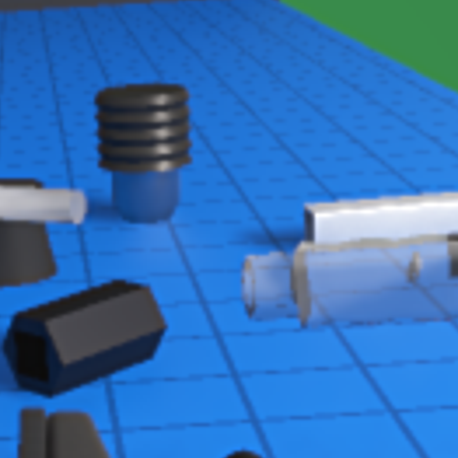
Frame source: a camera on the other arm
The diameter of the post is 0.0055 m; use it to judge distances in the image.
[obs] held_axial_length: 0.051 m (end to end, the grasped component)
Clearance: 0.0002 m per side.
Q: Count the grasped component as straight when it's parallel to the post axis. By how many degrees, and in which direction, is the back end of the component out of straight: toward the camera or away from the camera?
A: 8°, away from the camera
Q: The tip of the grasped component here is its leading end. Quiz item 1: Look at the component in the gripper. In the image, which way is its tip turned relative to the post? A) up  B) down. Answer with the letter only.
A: B
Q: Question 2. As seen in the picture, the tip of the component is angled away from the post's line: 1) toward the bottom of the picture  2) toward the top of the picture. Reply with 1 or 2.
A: 1
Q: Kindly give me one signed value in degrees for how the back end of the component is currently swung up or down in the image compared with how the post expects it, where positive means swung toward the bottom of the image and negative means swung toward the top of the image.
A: -8°
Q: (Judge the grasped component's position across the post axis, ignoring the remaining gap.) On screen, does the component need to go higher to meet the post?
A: Yes
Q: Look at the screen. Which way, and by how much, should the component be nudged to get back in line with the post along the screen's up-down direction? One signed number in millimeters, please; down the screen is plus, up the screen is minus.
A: -11 mm
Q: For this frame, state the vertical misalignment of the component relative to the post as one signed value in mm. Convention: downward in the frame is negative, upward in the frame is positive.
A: -11 mm
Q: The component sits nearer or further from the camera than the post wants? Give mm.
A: Further, 3 mm.
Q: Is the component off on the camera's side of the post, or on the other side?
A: the other side
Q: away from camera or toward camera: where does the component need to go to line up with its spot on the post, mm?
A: toward camera, 3 mm
